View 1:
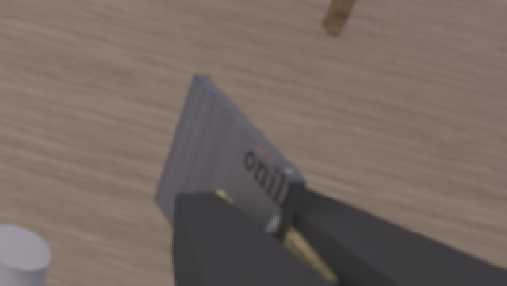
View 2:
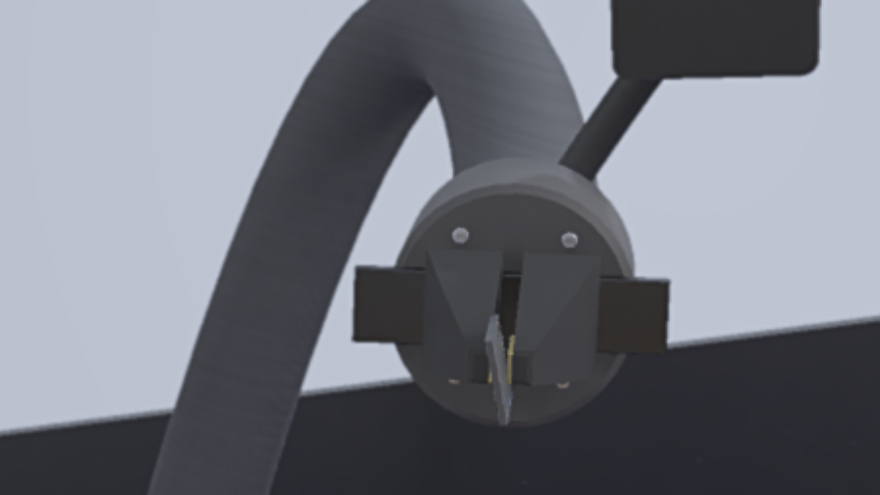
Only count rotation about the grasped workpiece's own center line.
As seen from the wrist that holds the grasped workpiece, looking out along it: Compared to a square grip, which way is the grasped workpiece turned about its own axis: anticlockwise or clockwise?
clockwise
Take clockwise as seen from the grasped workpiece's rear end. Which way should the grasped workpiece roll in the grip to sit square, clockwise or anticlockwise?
anticlockwise
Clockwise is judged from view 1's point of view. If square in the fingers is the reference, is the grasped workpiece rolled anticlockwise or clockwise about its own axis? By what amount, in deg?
12 deg clockwise
